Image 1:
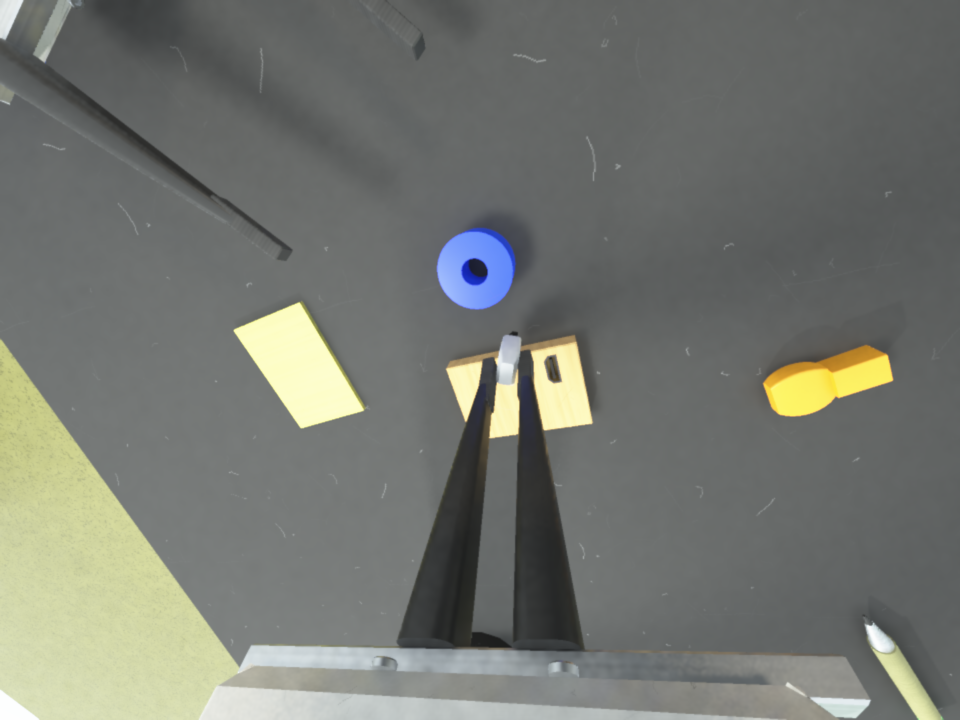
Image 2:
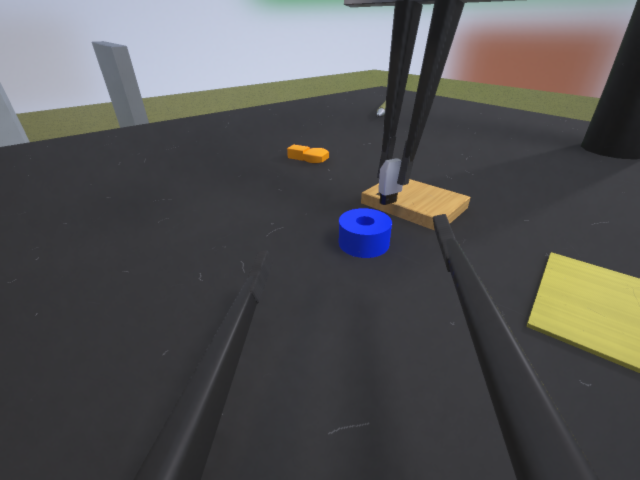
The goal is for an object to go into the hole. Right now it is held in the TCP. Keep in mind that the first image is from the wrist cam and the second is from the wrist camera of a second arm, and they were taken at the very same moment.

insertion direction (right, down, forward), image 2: [0.02, 0.84, 0.55]
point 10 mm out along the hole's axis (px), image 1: (553, 378)
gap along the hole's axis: 3.7 mm
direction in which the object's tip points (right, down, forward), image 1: [0.15, -0.43, 0.89]
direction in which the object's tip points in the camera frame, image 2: [0.02, 0.84, 0.55]
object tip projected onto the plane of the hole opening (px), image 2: (388, 206)
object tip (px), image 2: (388, 202)
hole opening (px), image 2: (384, 192)
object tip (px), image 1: (511, 344)
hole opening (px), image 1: (552, 369)

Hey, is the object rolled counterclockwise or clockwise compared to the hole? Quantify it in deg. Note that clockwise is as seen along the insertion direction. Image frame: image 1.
22° clockwise

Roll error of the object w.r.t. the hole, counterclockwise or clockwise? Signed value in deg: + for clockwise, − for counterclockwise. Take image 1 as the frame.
22
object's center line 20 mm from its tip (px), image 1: (508, 361)
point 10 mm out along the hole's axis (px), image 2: (386, 180)

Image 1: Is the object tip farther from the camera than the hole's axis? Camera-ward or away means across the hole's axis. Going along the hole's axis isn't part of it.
no

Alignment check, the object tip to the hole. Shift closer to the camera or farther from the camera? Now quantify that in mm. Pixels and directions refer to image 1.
14.9 mm farther
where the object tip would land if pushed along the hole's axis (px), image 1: (512, 341)
